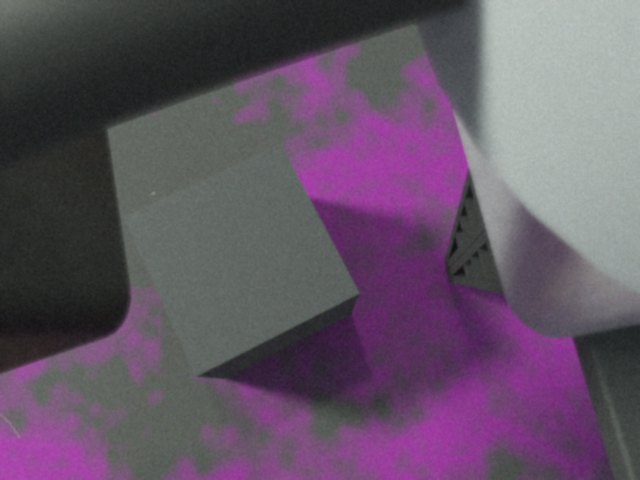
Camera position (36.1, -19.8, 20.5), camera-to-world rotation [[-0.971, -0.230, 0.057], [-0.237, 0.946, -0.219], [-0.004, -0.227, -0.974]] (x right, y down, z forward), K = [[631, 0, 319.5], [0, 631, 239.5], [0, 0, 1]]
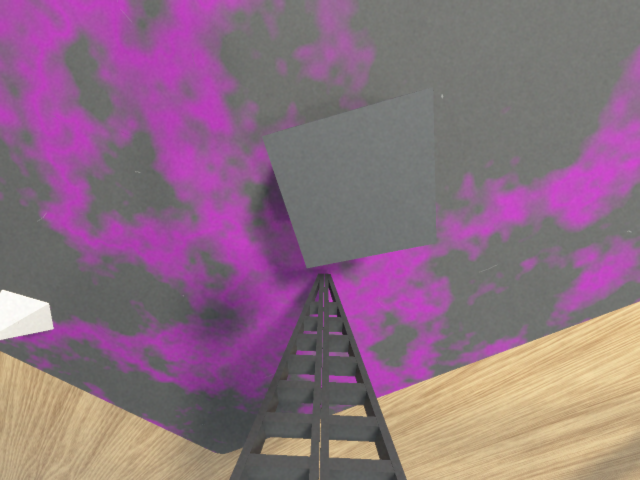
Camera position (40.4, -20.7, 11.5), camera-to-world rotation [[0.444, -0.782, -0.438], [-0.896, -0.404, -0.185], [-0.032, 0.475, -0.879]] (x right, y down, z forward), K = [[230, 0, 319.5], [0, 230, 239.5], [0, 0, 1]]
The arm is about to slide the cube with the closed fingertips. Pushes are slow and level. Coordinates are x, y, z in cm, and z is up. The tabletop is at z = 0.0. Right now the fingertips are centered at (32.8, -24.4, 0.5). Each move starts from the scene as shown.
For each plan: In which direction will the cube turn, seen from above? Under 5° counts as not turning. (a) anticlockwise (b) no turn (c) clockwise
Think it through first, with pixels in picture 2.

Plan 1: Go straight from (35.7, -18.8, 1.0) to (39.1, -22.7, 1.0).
Center of mass: (351, 177)
Path: (246, 197) to (353, 170)
The line of the push goes through the center of mass.
That leaves almost no lever to turn it.
Answer: b

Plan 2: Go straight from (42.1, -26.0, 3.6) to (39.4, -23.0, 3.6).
Center of mass: (351, 177)
Path: (502, 146) to (373, 181)
The line of the push goes through the center of mass.
That leaves almost no lever to turn it.
Answer: b
